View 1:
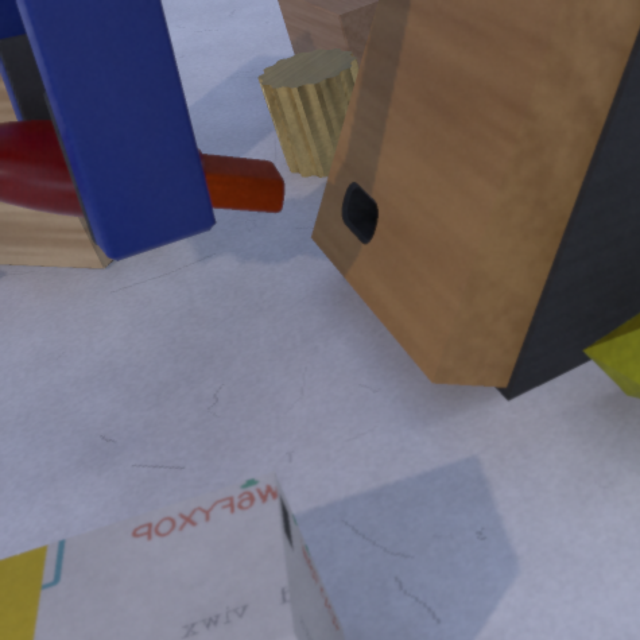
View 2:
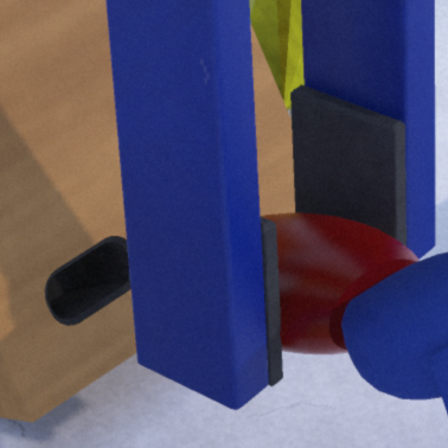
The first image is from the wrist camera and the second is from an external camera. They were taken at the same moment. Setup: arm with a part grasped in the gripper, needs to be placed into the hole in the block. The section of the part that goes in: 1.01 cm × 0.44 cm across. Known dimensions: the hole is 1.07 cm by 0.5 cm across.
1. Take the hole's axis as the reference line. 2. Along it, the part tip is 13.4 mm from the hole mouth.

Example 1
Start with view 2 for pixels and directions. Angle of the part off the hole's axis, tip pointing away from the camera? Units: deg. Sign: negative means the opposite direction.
+1
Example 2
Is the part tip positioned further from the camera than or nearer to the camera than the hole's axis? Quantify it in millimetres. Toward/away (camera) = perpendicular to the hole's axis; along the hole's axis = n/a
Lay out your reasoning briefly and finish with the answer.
View 2: tip at (182, 244), hole at (92, 280)
View 1: tip at (275, 186), hole at (359, 212)
Let g be the gap along the axis, d the offset away from view 2's camera, and s the offset downward in view 2
s ≈ -4.0 mm
In view 2 it looks 8.6 mm out along the axis: 0.54 g + 0.84 d + 0.01 s = 8.6
In view 1 it looks 10.5 mm out along the axis: 0.91 g - 0.28 d + 0.32 s = 10.5
Solving: g = 13.4 mm, d = 1.6 mm
Answer: 1.6 mm further
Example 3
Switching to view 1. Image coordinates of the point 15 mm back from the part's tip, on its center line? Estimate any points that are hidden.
(145, 174)
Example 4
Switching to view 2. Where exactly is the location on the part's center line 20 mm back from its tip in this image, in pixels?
(302, 281)
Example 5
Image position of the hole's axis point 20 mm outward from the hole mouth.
(206, 286)
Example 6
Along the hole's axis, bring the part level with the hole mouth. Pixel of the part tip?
(107, 242)
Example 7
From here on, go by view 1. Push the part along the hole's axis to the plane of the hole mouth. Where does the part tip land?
(374, 203)
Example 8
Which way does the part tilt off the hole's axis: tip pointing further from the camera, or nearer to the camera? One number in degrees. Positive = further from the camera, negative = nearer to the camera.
-7
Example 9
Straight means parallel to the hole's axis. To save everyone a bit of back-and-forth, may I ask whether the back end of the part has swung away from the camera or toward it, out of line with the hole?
Away
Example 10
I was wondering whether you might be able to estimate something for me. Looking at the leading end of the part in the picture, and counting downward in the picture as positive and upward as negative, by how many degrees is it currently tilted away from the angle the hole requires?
-5°
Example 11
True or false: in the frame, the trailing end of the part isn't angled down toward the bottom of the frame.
False
